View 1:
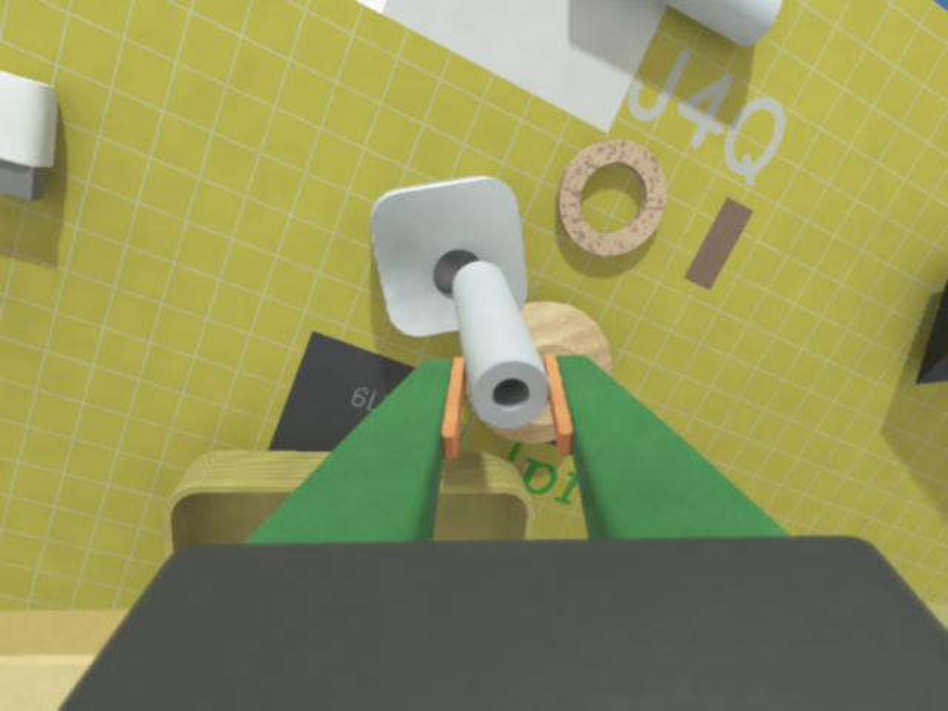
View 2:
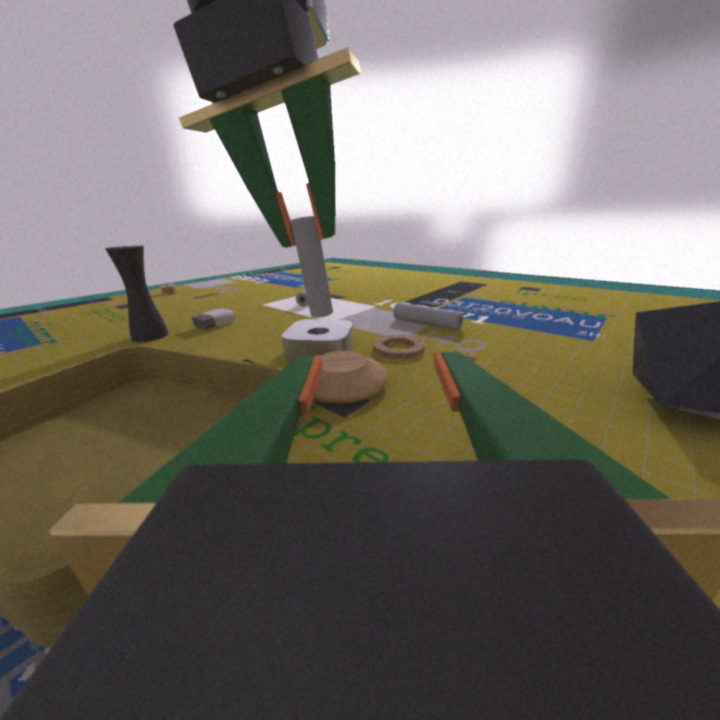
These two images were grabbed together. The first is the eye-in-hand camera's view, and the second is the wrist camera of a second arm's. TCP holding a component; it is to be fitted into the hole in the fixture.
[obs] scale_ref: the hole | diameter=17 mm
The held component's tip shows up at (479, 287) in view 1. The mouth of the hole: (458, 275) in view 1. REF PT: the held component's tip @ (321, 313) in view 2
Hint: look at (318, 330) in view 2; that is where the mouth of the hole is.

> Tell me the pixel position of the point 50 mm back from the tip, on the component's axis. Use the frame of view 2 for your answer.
(308, 242)
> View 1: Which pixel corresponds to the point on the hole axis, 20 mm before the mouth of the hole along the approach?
(467, 288)
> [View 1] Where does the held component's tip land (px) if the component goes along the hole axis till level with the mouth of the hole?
(472, 278)
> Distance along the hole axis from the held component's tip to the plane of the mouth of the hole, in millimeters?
14.5 mm
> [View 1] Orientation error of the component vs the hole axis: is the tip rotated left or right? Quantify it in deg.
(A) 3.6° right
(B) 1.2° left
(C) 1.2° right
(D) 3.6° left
A
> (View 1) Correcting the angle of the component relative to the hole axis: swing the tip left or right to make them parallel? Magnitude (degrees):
Left, 3.6°
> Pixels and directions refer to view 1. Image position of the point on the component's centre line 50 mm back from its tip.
(501, 361)
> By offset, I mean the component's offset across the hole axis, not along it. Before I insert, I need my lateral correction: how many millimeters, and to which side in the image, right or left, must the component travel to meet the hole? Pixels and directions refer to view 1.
4.5 mm, left
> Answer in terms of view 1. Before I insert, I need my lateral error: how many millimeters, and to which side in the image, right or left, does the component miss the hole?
4.5 mm, right
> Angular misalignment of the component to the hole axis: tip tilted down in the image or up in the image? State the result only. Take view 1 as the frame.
Up
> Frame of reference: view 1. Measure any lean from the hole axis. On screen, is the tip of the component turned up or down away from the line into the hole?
up
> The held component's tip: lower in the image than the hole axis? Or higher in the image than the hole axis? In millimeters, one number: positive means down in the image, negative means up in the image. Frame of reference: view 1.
+1.3
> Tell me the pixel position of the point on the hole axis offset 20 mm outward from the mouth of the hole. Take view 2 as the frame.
(316, 304)
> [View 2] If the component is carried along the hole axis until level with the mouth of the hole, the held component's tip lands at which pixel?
(323, 331)
